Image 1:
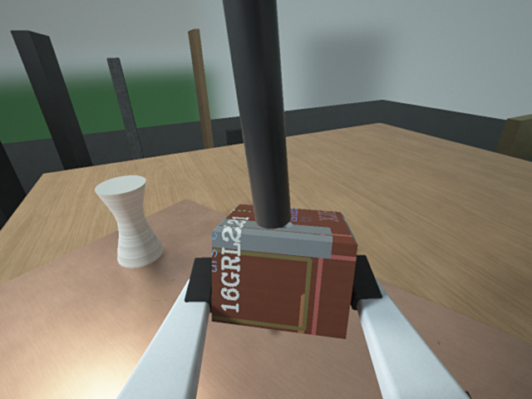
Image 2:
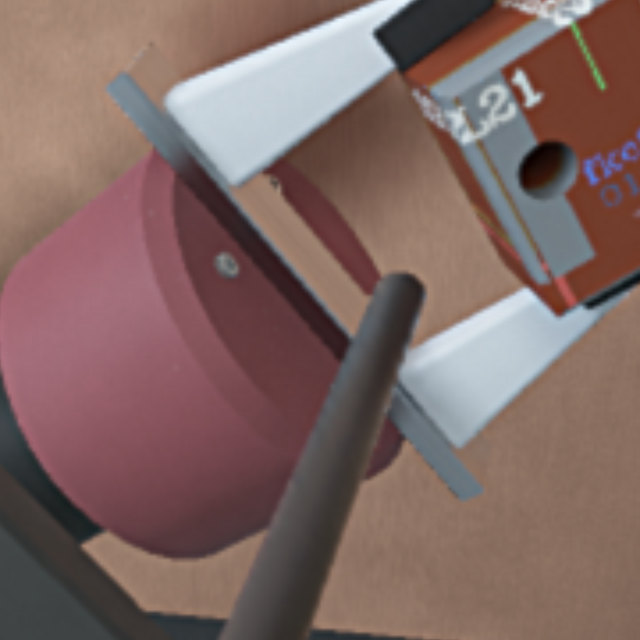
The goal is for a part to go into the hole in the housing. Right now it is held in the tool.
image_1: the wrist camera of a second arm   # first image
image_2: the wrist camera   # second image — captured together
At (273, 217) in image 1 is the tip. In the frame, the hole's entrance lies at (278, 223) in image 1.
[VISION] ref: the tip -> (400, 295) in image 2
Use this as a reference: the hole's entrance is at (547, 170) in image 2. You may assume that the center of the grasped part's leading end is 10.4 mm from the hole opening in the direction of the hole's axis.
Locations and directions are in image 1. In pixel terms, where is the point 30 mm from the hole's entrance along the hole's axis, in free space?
(283, 129)
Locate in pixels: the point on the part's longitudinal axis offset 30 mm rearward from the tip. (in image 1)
(257, 69)
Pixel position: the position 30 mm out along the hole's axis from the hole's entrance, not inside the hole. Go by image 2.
(619, 218)
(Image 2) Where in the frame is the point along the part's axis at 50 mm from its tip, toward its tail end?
(337, 454)
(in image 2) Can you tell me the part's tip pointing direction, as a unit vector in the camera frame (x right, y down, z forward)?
[0.35, -0.50, 0.79]
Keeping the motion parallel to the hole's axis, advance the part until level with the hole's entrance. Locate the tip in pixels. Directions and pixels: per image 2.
(386, 275)
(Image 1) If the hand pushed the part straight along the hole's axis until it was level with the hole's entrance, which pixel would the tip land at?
(270, 261)
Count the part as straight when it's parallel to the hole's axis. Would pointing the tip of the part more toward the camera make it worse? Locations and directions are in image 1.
No
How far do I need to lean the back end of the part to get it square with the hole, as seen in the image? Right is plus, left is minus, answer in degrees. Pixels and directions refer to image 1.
7°
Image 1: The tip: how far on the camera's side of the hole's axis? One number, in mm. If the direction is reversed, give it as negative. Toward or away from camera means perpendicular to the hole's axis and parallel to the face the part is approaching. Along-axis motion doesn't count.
29.0
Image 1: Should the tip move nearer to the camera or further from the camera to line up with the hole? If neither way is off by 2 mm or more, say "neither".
further
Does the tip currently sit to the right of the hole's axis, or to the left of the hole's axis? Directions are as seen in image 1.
left
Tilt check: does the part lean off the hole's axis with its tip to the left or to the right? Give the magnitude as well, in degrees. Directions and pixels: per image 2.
right, 20°
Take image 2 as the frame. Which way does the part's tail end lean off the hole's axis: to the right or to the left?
left
